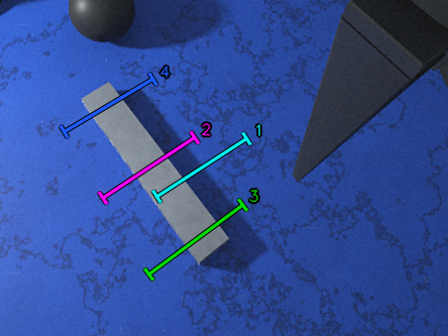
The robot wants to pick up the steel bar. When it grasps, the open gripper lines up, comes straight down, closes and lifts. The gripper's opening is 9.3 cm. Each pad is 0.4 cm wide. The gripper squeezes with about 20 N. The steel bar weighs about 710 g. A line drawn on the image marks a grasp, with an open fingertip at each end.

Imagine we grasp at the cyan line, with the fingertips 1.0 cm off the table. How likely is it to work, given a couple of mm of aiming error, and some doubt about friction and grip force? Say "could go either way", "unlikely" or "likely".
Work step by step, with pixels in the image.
Open fingertips: (156, 196) and (246, 138)
Way in: a finger hits the steel bar at (150, 195).
Answer: unlikely
